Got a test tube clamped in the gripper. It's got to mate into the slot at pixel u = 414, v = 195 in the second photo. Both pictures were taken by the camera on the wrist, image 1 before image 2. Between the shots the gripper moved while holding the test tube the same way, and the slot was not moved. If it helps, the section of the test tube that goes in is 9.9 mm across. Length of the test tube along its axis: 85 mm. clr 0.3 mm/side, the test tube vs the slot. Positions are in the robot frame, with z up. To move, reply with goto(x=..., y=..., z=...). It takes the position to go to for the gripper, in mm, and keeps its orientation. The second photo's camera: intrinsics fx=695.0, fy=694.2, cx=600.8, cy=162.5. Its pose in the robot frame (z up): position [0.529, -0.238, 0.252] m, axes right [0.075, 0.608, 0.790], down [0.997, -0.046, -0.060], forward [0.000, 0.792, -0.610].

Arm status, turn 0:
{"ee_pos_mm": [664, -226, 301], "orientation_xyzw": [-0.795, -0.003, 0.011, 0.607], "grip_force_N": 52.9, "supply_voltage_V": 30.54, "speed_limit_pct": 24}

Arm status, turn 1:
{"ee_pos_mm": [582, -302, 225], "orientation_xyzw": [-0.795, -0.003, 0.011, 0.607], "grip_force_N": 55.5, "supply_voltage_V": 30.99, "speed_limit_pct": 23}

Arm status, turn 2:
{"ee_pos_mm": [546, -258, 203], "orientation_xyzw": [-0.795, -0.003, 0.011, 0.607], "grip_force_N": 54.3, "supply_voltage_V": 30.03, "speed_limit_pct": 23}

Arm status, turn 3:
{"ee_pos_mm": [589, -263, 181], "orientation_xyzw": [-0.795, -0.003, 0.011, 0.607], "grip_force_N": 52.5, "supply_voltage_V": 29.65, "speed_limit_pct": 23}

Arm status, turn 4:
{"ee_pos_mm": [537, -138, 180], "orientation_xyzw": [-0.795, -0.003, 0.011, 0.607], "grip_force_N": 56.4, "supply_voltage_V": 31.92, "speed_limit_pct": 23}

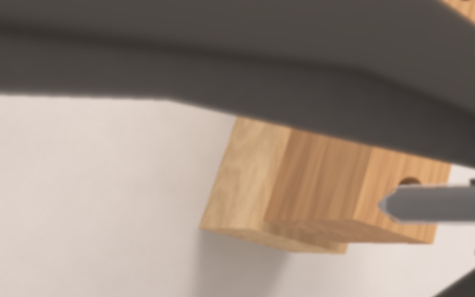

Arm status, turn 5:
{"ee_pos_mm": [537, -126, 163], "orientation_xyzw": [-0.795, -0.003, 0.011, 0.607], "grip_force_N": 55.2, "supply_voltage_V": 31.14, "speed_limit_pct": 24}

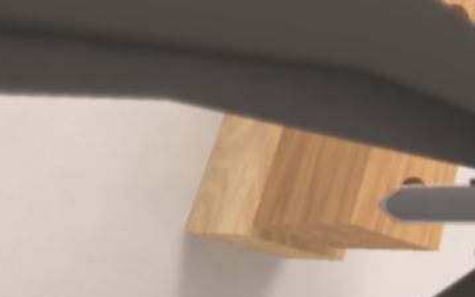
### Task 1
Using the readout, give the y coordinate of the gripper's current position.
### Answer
-126 mm
